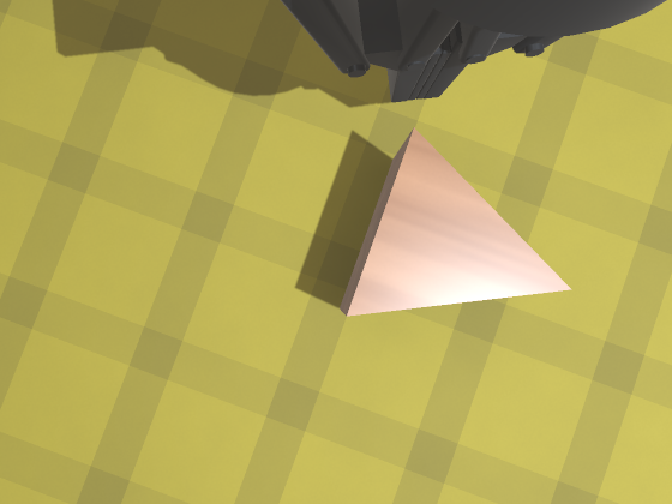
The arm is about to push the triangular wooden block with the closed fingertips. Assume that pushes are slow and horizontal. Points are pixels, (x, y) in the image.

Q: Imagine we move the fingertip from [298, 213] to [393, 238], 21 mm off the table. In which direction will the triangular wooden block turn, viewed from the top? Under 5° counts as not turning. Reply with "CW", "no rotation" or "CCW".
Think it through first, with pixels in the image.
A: In the image, it goes mostly right.
The center of mass is at [428, 247].
The push's line passes through the center of mass.
Pushing right, through the center of mass, slides it with almost no turn.
Answer: no rotation
